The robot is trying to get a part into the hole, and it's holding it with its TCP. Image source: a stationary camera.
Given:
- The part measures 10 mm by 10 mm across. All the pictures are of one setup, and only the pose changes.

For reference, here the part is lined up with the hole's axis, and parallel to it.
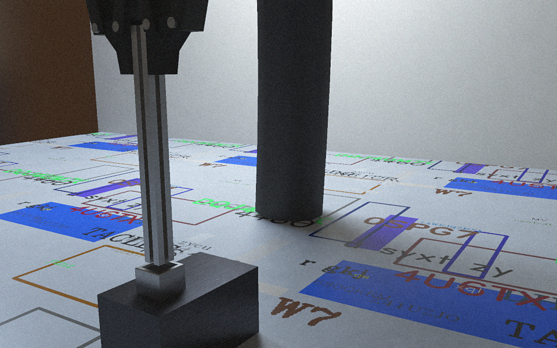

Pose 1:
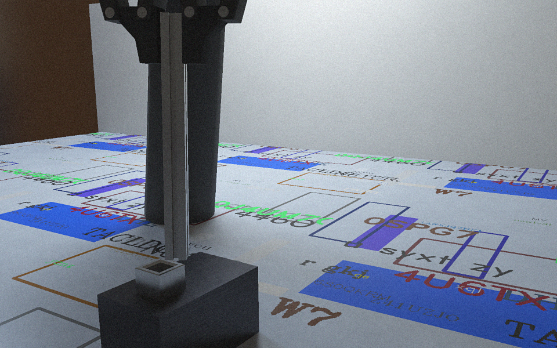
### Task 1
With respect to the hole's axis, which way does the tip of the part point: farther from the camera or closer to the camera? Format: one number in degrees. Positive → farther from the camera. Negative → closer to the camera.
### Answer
-1.7

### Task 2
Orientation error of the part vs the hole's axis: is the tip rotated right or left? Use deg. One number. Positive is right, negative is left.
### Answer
-1.8

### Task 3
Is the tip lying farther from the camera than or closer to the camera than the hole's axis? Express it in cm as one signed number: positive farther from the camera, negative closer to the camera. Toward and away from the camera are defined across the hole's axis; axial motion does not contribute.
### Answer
-0.93
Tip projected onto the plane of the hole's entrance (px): (178, 271)

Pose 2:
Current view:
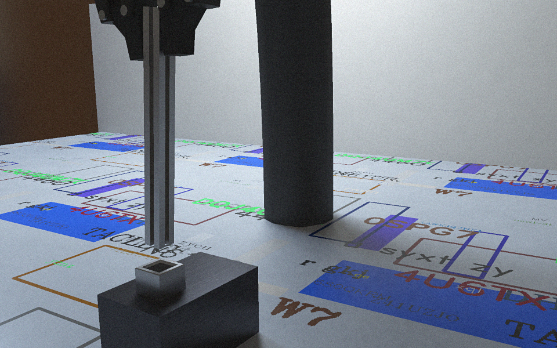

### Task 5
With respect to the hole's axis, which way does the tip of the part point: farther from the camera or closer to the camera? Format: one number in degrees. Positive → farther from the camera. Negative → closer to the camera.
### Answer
5.3

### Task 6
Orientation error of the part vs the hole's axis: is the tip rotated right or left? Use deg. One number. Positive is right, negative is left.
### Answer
-2.8

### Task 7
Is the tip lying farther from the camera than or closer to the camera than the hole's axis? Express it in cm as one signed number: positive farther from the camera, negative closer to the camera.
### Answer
0.33
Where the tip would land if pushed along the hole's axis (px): (160, 263)
